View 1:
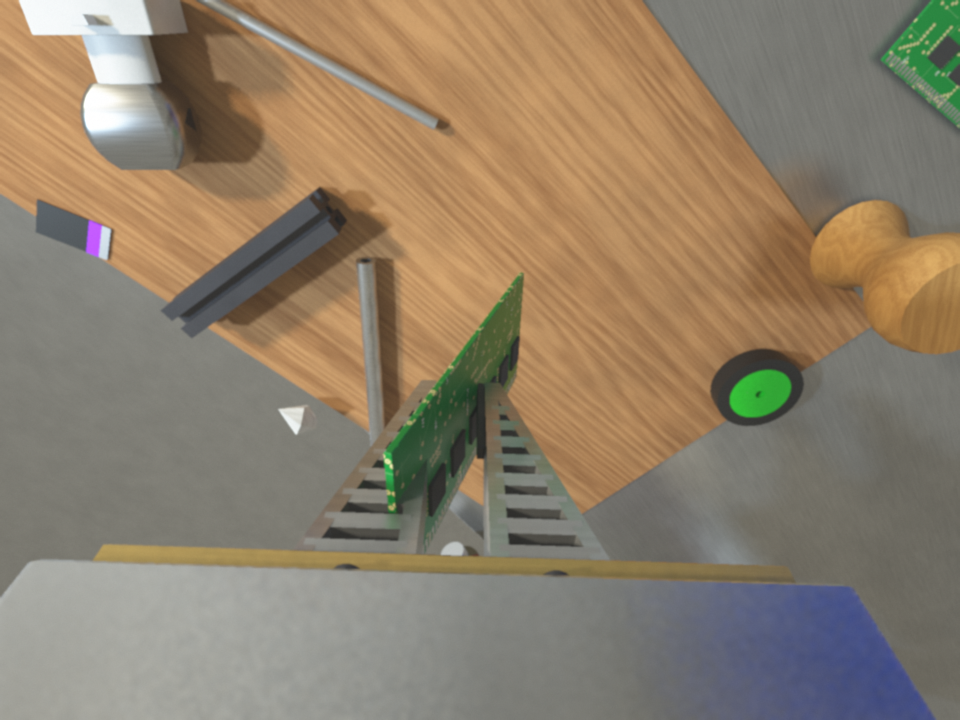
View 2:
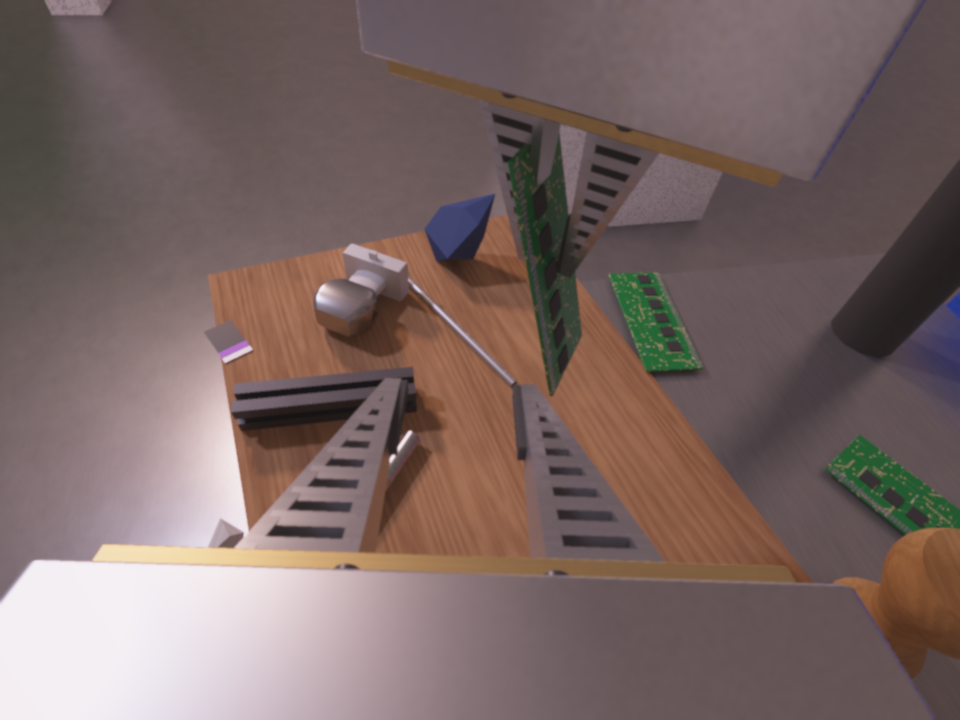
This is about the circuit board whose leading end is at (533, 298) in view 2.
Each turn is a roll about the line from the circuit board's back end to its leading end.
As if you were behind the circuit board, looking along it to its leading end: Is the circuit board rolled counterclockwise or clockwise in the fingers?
clockwise

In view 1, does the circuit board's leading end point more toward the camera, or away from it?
away
